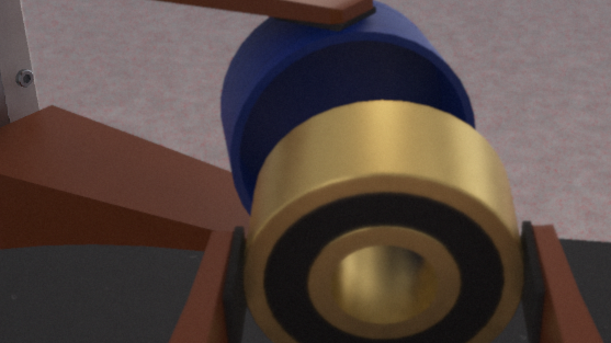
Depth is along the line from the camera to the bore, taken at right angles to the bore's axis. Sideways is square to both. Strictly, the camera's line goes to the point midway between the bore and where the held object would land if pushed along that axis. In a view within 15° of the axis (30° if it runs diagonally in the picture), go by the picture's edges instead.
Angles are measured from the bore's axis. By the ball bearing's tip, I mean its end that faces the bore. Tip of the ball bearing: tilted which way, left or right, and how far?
16° to the right
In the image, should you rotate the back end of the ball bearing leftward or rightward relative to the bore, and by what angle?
Rightward, 16°
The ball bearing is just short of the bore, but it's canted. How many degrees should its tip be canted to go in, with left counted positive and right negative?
+16°
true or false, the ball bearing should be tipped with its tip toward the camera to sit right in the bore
false
